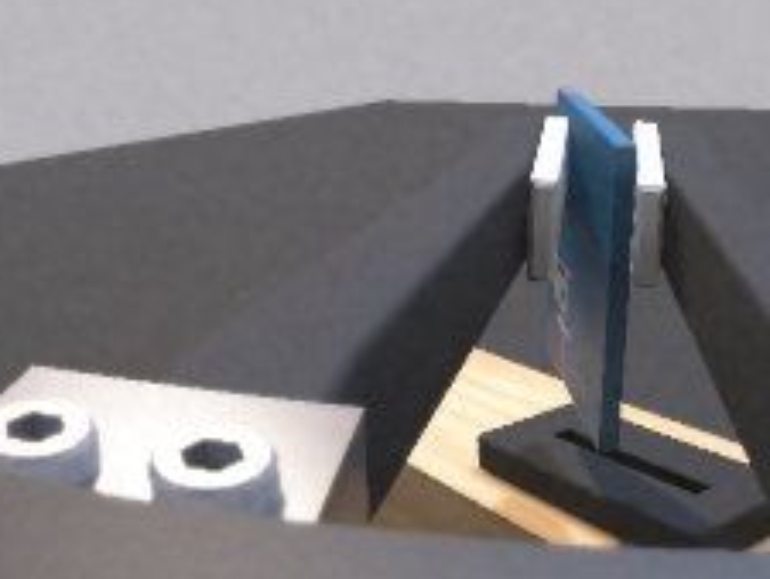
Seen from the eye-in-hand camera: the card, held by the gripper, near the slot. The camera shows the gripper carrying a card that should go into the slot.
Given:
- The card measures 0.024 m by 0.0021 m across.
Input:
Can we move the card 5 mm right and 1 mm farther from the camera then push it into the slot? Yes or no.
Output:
No. Tilt the card's top 6 degrees left and 7 degrees farther from the camera, pivoting on its lower end. Roll it 25 degrees counterclockwise, as seen from its top. Then make that move, and guide it straight in.

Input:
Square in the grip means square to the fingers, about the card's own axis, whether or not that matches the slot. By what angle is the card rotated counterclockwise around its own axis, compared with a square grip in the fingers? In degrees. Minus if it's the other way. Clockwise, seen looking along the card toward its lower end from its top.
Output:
16

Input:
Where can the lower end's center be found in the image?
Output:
(579, 396)

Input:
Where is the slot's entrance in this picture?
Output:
(627, 459)

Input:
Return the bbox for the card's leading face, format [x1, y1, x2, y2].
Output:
[545, 349, 618, 452]

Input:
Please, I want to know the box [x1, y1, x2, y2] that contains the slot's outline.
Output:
[552, 428, 712, 493]

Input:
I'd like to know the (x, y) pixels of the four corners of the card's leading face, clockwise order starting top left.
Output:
(545, 350), (563, 349), (618, 450), (598, 452)

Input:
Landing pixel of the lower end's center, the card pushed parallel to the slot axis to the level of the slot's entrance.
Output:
(584, 466)

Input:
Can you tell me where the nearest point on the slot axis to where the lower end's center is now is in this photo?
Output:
(623, 389)

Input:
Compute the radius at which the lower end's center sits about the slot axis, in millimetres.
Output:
5 mm
